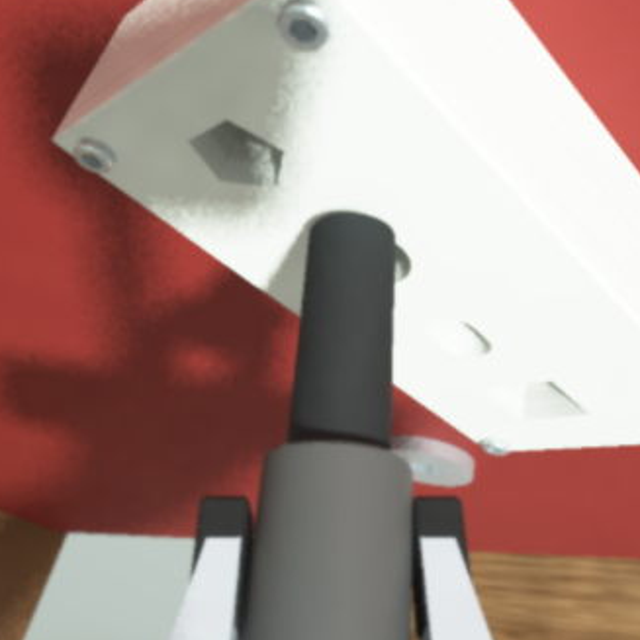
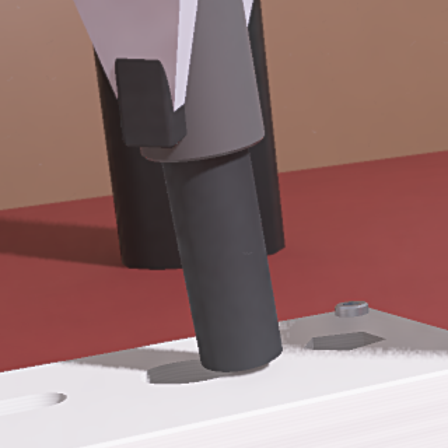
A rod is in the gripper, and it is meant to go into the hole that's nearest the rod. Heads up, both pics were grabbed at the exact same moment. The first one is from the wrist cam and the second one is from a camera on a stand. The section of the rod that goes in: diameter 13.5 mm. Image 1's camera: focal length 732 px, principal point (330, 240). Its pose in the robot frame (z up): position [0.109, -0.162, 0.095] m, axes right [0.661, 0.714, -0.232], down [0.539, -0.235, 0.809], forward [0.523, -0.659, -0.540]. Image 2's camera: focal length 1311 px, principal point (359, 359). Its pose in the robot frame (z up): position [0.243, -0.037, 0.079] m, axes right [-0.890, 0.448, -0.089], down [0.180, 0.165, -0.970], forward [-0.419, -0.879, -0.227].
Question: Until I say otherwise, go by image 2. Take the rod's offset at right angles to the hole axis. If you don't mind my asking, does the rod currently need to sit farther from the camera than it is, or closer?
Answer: farther
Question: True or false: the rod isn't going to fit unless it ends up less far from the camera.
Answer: False
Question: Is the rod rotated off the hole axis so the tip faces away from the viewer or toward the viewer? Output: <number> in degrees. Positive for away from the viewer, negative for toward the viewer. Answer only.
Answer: 8.5
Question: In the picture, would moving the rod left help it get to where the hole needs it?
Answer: Yes
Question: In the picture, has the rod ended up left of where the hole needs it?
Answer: No
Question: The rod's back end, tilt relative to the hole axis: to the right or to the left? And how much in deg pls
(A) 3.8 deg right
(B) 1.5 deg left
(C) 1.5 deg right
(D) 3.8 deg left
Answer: D
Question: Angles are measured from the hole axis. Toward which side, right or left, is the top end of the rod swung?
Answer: left
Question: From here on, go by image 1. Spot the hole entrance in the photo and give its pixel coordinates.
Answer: (361, 258)
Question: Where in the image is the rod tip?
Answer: (352, 237)
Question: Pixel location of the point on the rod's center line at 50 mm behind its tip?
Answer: (329, 593)
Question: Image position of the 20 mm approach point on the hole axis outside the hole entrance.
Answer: (334, 367)
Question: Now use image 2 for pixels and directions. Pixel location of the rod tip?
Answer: (241, 355)
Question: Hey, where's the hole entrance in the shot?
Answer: (190, 371)
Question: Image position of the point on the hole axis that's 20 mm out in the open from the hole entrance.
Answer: (175, 251)
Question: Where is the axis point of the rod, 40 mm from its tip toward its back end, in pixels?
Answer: (197, 113)
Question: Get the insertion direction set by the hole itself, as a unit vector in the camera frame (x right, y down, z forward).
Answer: [0.09, 0.97, 0.23]
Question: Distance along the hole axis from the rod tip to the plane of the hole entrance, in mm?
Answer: 2.2 mm
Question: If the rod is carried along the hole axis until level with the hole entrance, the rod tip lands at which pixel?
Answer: (243, 368)
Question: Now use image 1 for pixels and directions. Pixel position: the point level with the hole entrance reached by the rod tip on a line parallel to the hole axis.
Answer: (355, 226)
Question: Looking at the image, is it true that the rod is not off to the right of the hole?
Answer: Yes
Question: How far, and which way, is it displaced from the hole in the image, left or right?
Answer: 2.3 mm left
